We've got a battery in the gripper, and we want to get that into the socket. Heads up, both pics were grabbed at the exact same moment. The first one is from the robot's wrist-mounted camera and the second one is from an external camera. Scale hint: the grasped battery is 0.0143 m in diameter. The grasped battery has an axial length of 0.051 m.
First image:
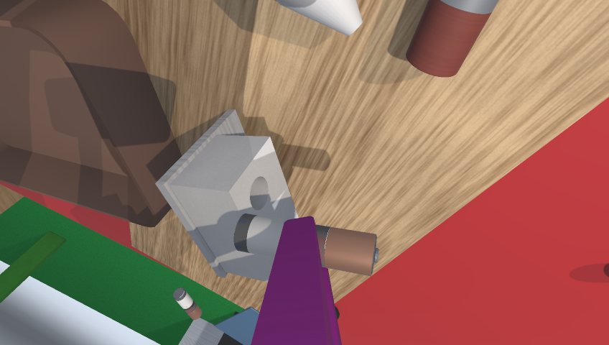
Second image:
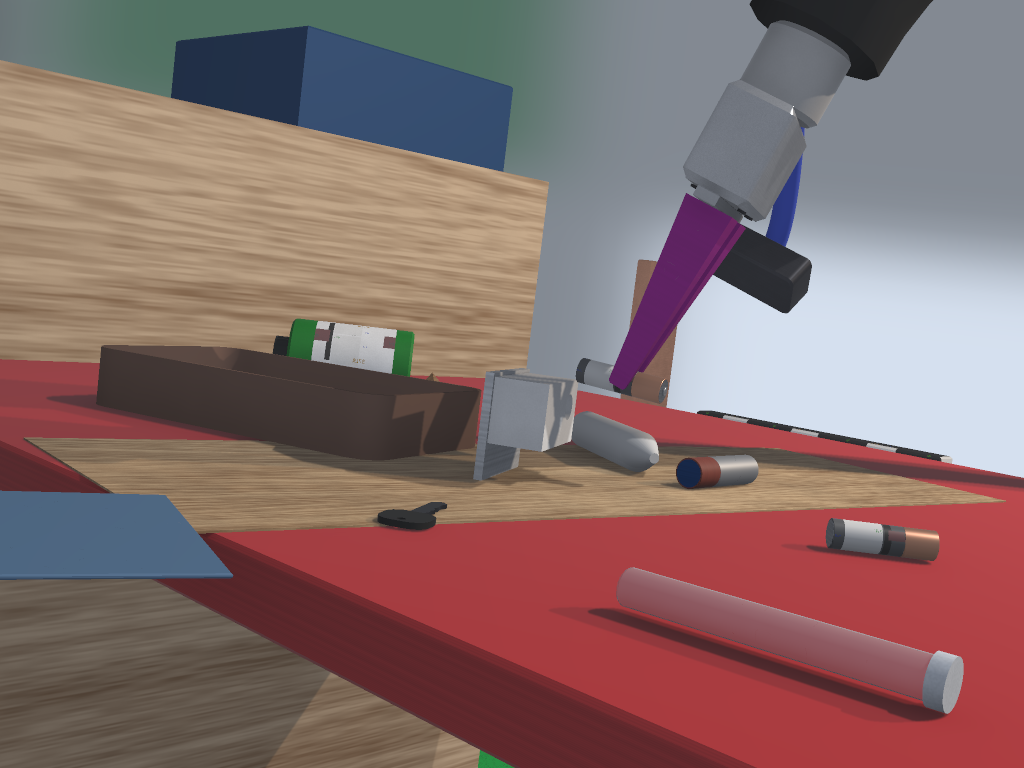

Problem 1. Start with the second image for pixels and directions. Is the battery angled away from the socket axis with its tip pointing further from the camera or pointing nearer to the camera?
Further
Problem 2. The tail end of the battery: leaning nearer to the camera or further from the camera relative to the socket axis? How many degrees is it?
8° nearer
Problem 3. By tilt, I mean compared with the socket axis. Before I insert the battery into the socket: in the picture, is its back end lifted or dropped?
Dropped
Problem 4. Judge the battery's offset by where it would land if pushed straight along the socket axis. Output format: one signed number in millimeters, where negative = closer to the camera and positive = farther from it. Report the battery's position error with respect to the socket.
-0.9
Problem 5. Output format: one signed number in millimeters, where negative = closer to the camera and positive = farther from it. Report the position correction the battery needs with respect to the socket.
0.9
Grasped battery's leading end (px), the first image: (242, 231)
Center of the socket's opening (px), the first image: (259, 193)
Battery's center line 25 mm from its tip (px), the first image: (304, 242)
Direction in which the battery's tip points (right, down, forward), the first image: [-0.96, -0.11, 0.26]
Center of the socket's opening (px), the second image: (568, 407)
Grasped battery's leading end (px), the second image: (580, 370)
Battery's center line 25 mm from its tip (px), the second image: (621, 380)
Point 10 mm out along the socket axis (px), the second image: (585, 409)
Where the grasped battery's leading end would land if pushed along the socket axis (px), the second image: (574, 369)
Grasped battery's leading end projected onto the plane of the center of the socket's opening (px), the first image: (233, 230)
